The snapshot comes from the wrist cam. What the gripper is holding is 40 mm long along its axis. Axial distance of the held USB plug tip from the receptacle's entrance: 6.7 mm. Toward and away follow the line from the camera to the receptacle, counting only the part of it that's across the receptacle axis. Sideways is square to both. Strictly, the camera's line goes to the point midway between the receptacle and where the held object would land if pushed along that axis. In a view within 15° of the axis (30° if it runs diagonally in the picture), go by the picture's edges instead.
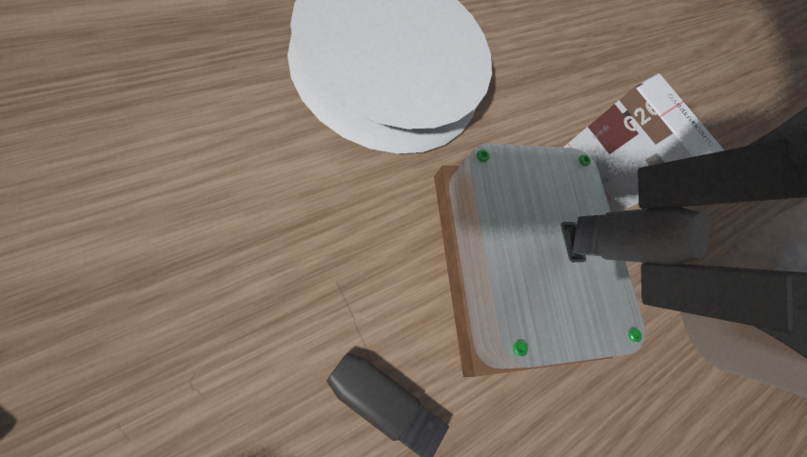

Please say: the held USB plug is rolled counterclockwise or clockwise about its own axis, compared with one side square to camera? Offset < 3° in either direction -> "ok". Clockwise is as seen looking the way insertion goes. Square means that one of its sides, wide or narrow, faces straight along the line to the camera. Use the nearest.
clockwise
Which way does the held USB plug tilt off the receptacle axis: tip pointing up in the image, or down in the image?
up
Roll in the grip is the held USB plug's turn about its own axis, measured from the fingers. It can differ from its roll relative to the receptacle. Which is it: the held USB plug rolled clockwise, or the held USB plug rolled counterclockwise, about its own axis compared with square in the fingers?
clockwise
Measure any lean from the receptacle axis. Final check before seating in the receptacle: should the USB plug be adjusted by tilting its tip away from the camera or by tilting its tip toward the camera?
It should be adjusted by tilting its tip 7.7° toward the camera.
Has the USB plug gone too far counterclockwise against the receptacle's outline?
No
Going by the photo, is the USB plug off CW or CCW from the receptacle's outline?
It's off 12.3° CW.
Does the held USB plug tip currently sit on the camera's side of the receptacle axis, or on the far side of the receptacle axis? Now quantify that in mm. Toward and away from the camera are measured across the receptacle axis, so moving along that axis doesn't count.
camera's side, 2.2 mm
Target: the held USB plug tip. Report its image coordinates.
(580, 235)
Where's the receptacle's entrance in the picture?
(573, 241)
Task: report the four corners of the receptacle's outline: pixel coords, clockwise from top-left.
(562, 224), (574, 224), (583, 259), (571, 259)
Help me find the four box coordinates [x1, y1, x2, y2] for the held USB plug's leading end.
[572, 216, 589, 255]
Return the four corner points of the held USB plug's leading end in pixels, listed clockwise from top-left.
(577, 216), (589, 219), (583, 255), (572, 252)
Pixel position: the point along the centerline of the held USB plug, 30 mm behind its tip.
(662, 235)
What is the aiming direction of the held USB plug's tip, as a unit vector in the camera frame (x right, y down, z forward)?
[-0.28, 0.02, 0.96]
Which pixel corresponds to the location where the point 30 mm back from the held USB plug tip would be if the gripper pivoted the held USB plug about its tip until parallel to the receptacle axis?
(657, 198)
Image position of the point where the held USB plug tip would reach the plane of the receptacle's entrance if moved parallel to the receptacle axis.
(567, 242)
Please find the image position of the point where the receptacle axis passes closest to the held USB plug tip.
(586, 235)
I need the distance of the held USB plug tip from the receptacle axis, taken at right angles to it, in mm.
2.3 mm
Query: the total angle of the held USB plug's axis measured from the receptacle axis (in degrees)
18.8°
